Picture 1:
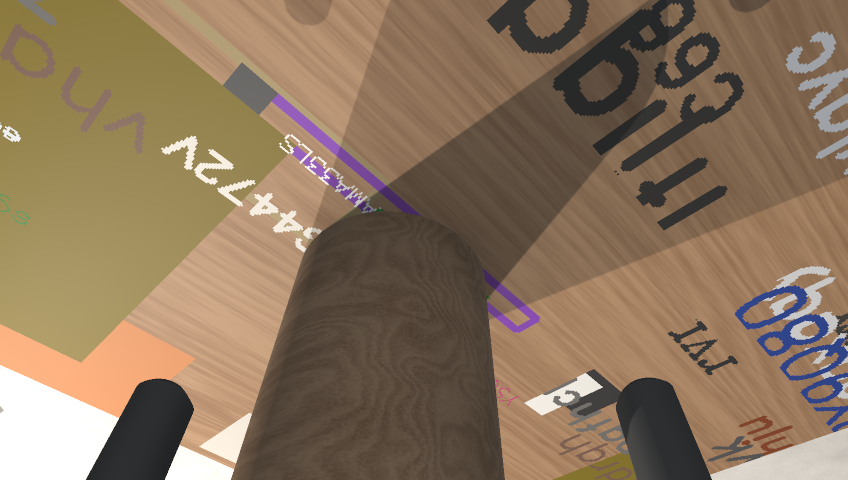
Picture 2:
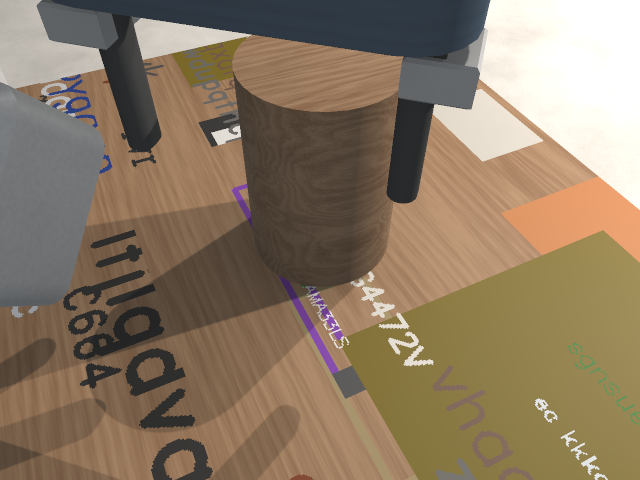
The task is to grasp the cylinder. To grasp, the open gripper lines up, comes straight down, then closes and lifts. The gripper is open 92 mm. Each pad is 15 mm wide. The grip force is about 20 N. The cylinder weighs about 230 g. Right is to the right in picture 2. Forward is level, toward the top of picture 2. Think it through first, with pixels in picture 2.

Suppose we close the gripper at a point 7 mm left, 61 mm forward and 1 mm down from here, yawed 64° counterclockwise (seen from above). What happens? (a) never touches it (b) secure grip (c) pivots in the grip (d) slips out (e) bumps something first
Open fingertips: (181, 125) and (327, 42)
Their height above the table: 73 mm
Way in: clear.
The fingers overlap it by 26 mm from their tips.
They meet a corner or a slope.
That's too steep for friction to hold.
Answer: d
